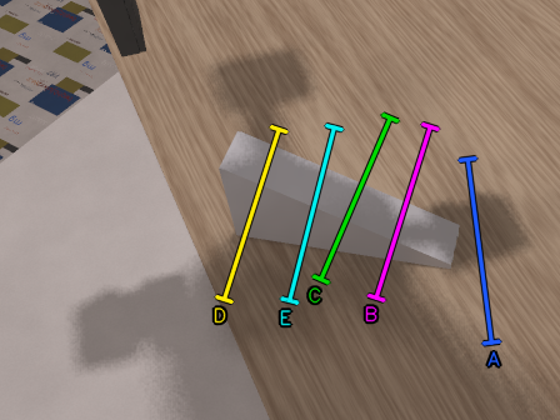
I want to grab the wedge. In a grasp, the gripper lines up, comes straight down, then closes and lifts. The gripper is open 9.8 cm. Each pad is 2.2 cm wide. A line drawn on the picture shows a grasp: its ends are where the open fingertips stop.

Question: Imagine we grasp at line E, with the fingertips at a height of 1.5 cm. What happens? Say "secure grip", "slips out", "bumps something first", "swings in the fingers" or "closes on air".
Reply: secure grip
